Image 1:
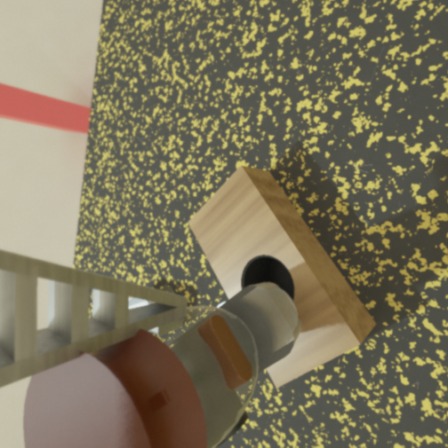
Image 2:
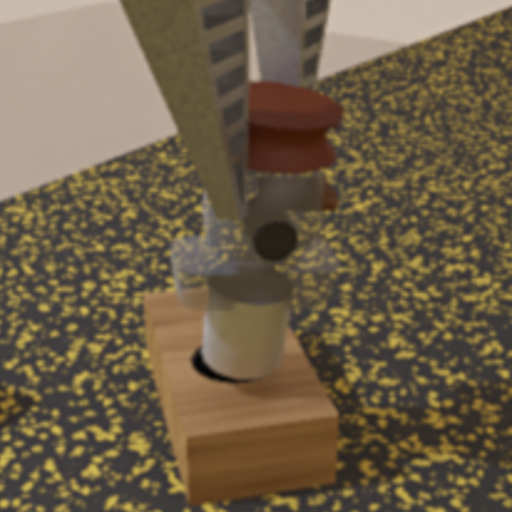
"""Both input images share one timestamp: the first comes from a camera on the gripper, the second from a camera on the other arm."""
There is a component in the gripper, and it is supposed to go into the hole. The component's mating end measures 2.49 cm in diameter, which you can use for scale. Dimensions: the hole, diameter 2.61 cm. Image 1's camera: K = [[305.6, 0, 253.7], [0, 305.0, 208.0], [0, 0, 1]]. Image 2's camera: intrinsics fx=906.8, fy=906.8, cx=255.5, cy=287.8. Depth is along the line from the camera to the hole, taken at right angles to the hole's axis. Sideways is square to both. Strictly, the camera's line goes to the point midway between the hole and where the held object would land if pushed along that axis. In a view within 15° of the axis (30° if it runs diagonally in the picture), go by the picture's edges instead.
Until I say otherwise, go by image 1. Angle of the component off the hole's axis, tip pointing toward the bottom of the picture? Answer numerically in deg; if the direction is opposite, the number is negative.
-4
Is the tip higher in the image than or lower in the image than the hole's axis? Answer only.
Lower
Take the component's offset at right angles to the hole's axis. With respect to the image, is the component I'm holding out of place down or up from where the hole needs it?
down
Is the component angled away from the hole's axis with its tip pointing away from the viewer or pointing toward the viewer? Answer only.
Away
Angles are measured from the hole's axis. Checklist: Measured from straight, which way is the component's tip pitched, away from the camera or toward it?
The tip is pitched 6° away from the camera.
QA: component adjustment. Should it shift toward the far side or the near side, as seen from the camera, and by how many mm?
Far side, 1.7 mm
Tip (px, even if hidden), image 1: (270, 314)
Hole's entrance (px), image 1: (266, 286)
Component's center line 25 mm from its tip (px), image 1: (239, 336)
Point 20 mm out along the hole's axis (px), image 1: (238, 296)
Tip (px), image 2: (241, 356)
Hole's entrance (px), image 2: (234, 359)
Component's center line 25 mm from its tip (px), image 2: (251, 286)
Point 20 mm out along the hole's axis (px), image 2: (233, 304)
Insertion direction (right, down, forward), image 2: [0.00, 0.89, 0.46]
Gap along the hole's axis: 7.8 mm
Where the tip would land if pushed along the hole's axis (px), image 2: (242, 377)
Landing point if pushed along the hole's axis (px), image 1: (279, 309)
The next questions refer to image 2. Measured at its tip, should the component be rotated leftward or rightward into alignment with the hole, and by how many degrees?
Rightward, 7°
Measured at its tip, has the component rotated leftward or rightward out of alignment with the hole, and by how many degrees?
Leftward, 7°
